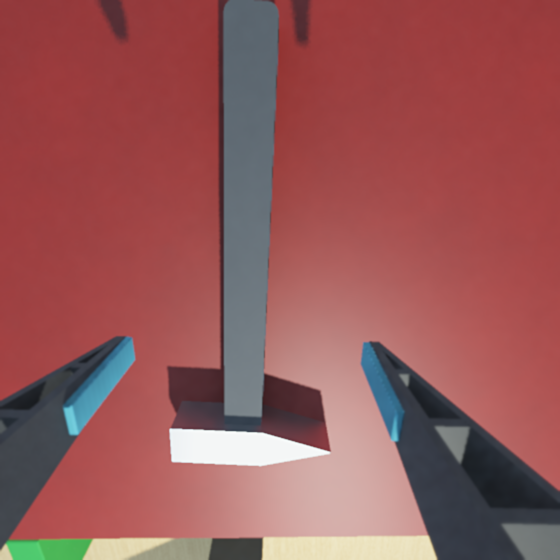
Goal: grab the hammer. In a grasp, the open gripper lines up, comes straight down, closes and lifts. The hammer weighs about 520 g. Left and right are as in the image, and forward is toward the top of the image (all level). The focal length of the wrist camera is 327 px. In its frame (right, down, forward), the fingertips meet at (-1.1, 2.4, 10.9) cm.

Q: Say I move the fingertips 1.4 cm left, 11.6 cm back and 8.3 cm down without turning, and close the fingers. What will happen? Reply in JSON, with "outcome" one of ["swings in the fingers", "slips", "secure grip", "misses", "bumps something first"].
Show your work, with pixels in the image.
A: Open fingertips: (190, 433) and (300, 435)
Their height above the table: 1.4 cm
Way in: a finger hits the hammer at (301, 454).
Answer: {"outcome": "bumps something first"}

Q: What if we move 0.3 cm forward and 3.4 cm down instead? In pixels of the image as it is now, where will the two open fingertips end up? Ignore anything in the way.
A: (167, 300) and (343, 304)

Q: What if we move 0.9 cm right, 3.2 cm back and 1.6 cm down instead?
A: (183, 395) and (367, 398)

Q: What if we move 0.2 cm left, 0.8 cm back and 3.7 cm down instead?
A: (168, 319) and (337, 323)

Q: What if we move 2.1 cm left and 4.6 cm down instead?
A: (130, 296) and (293, 299)

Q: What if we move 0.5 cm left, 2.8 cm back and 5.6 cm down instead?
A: (178, 338) and (322, 341)

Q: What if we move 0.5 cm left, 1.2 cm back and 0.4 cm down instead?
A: (129, 371) and (342, 375)
